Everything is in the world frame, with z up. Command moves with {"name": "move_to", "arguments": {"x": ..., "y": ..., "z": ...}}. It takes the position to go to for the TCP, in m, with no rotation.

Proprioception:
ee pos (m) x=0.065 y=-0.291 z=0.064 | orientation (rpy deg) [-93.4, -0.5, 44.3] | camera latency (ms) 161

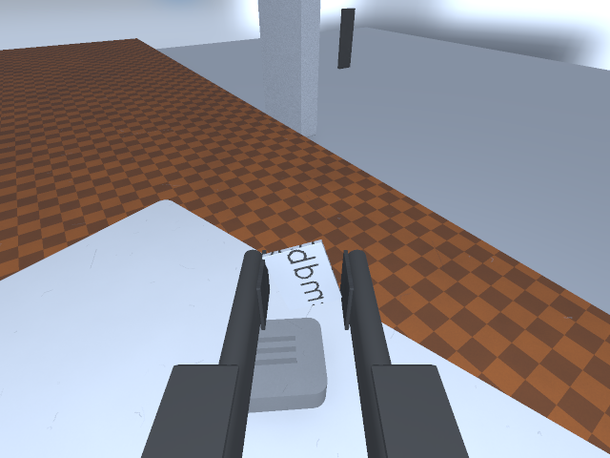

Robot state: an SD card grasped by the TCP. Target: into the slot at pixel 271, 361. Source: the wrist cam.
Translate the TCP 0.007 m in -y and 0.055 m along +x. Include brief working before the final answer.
Now at x=0.065 y=-0.291 z=0.064
Move by x=0.055 y=-0.007 z=0.000
x: 0.065 + 0.055 = 0.120
y: -0.291 - 0.007 = -0.298
z: 0.064 + 0.000 = 0.064
=> {"name": "move_to", "arguments": {"x": 0.120, "y": -0.298, "z": 0.064}}
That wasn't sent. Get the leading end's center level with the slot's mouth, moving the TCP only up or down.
{"name": "move_to", "arguments": {"x": 0.065, "y": -0.291, "z": 0.030}}
